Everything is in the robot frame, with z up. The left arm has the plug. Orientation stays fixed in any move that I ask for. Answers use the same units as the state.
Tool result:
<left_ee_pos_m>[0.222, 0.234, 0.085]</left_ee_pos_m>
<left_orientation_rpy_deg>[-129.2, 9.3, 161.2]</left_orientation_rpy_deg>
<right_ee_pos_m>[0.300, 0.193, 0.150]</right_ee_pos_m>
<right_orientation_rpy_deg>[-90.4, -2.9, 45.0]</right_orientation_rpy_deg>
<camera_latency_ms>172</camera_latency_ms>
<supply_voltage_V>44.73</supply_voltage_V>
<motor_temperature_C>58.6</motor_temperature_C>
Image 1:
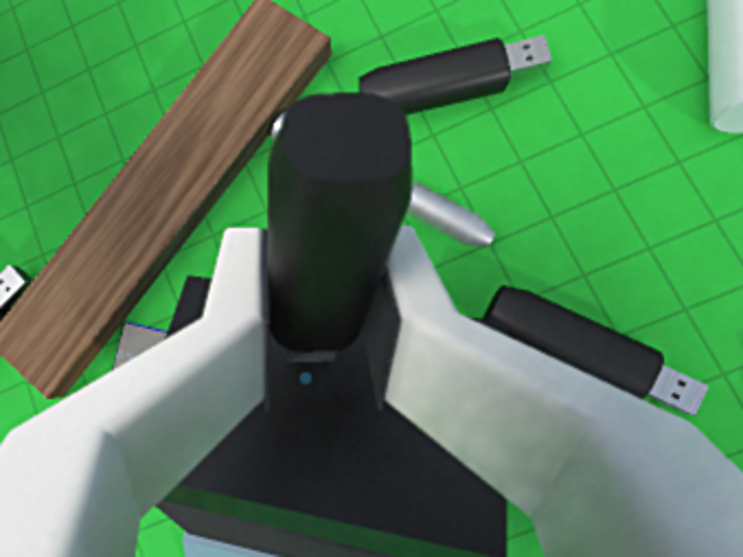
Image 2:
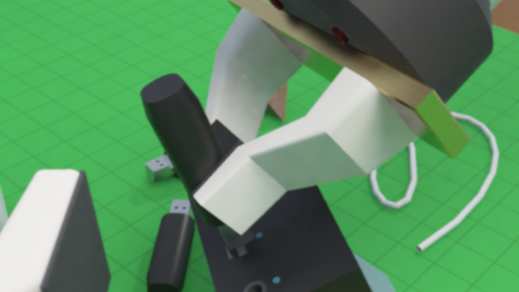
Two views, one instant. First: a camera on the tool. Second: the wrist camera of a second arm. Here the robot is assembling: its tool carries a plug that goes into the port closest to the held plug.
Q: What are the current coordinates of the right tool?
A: [0.300, 0.193, 0.150]
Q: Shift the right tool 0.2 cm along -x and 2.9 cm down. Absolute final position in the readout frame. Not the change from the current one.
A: [0.298, 0.193, 0.121]
